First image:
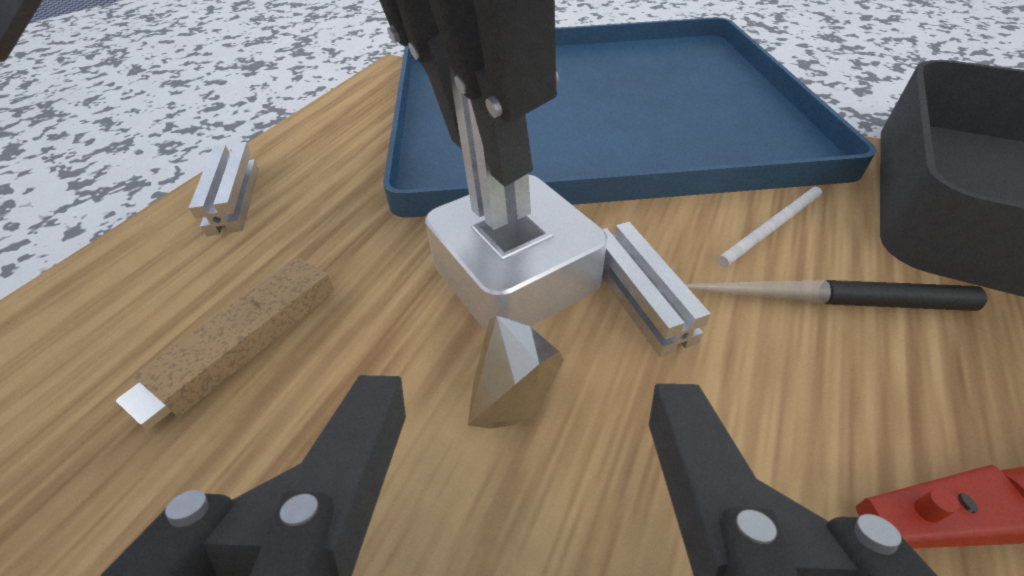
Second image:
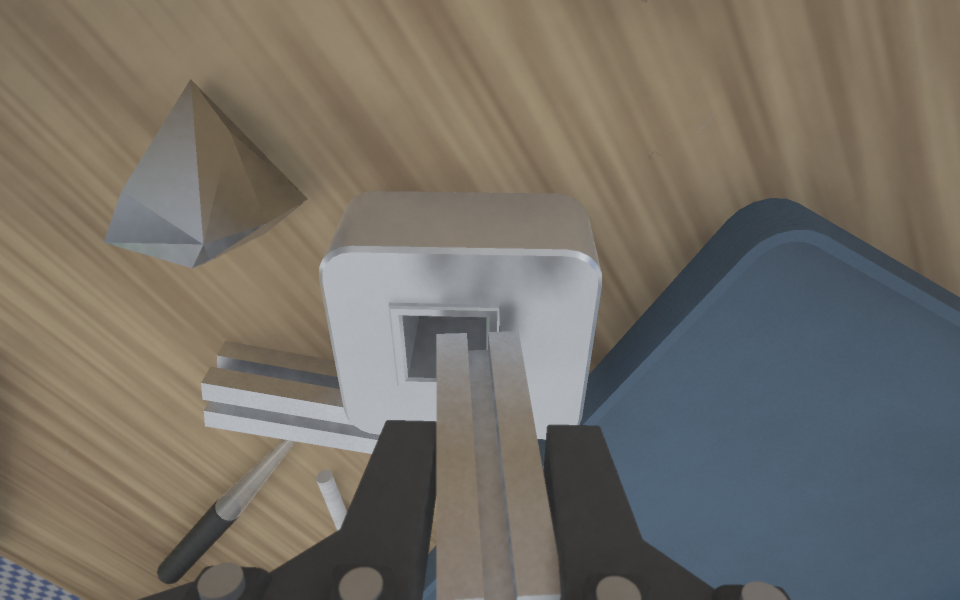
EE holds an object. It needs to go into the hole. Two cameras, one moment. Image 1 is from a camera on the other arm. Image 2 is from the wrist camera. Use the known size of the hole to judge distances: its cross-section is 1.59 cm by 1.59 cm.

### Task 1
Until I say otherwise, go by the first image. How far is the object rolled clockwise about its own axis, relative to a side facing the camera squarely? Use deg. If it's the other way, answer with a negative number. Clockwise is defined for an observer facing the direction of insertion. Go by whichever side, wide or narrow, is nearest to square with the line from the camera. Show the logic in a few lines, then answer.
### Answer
Across its tip, its midline runs from (482, 219) to (519, 204)
Square to the camera, that would run from (479, 214) to (522, 209)
So it's rolled about 28° counterclockwise
=> -28

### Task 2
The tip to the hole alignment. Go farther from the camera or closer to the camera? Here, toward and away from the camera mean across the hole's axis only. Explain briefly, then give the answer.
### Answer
The first image: tip at (501, 212), hole at (511, 229)
The second image: tip at (477, 363), hole at (445, 350)
Let g be the gap along the axis, d the offset away from the first image's camera, and s the offset to the right in the first image
s ≈ -3.4 mm
In the first image it looks 6.2 mm out along the axis: 0.77 g + 0.64 d + 0.01 s = 6.2
In the second image it looks 6.3 mm across the axis (right is positive): 0.91 d - 0.4 s = 6.3
Solving: g = 3.6 mm, d = 5.4 mm
=> closer

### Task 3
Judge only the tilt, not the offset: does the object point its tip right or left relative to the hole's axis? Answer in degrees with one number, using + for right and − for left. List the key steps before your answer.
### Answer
Tip at (501, 212)
10 mm back along its center line: (498, 186)
If it were straight, that would be at (499, 187)
The difference has a component of 1.4 px left
At about 3.01 px/mm, that's 1.4 / 3.01 = 0.5 mm
Its tail end leans asin(0.5 / 10) = 3° that way, so its tip points right
=> 3

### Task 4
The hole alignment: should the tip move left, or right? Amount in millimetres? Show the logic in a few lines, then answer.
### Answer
Tip at (501, 212), hole at (511, 229)
Gap along the axis ≈ 3.6 mm
Pushed straight in, it lands at (501, 220)
Its miss has a component of 9.7 px left
Scale that way ≈ 2.87 px/mm
Offset = 9.7 / 2.87 = 3.4 mm
=> right, 3.4 mm

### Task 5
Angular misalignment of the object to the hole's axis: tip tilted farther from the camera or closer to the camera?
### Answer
closer
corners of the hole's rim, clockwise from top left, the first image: (480, 226), (518, 209), (543, 233), (504, 251)
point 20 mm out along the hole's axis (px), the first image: (509, 180)
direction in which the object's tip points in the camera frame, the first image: [0.08, 0.74, 0.67]
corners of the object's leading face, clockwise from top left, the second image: (436, 334), (518, 331), (515, 390), (439, 393)
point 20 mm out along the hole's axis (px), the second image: (436, 428)
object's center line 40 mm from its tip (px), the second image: (493, 559)
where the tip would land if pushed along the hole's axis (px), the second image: (478, 350)

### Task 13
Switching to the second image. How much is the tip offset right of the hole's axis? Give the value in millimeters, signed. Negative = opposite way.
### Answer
6.3

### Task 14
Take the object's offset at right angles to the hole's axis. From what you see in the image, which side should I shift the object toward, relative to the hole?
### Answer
The left
